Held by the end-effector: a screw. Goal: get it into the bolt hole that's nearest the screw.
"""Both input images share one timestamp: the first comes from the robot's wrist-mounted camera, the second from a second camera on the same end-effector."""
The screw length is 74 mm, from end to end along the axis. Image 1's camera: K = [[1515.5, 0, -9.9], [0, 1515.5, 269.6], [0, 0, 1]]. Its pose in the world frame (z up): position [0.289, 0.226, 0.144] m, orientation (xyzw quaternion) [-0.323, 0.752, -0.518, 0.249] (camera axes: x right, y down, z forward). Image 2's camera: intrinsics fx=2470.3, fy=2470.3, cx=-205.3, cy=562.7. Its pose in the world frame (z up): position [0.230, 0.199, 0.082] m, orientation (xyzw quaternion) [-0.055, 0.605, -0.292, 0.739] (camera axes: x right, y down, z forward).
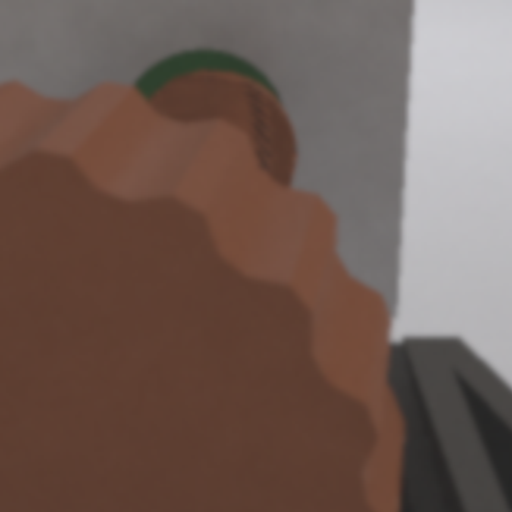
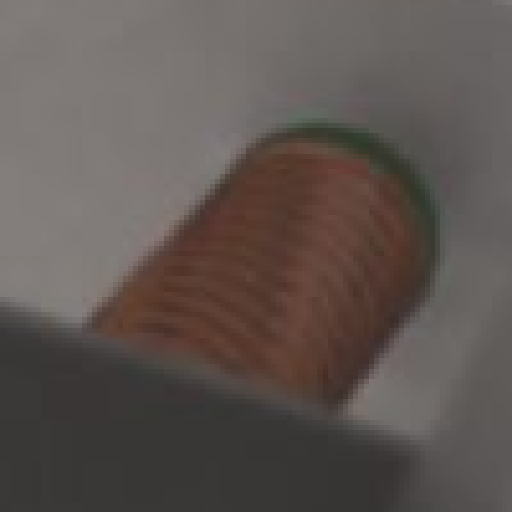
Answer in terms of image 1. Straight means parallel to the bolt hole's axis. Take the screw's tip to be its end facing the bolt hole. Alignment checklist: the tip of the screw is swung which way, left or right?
right
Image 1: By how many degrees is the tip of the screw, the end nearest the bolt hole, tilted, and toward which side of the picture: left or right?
10° to the right
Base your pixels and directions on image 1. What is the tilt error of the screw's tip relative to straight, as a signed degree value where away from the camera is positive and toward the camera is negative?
+2°
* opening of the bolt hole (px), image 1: (201, 131)
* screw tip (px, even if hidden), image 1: (215, 150)
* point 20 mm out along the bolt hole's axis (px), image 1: (208, 191)
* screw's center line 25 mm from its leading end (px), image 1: (169, 228)
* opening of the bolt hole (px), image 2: (321, 240)
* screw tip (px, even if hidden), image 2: (315, 247)
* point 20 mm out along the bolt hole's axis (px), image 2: (238, 322)
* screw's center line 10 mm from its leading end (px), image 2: (263, 310)
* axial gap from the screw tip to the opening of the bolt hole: 5.0 mm
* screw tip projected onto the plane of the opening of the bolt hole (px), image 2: (334, 228)
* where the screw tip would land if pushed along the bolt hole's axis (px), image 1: (213, 136)
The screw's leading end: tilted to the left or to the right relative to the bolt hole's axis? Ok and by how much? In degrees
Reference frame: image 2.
4° right
